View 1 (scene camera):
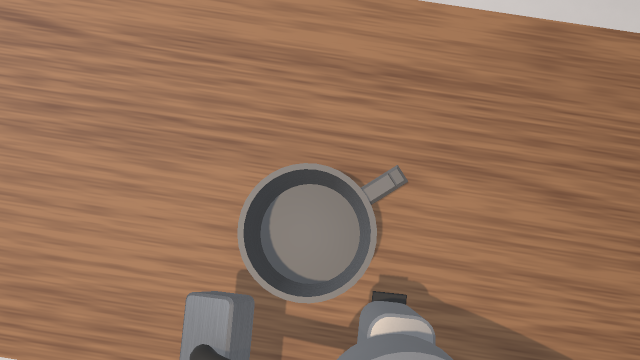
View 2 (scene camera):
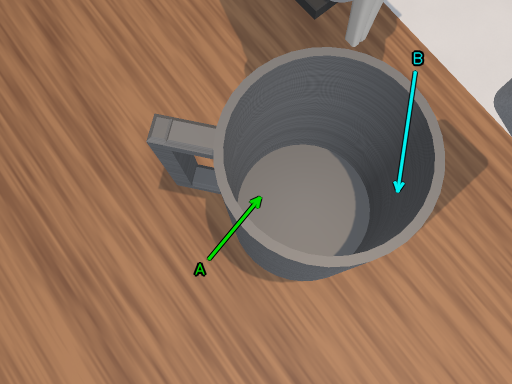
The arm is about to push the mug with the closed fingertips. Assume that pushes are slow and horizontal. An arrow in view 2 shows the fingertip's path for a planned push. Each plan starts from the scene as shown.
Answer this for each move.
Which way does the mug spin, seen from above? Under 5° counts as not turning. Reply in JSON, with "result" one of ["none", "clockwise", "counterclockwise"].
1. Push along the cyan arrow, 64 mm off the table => {"result": "clockwise"}
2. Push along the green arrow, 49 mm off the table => {"result": "clockwise"}
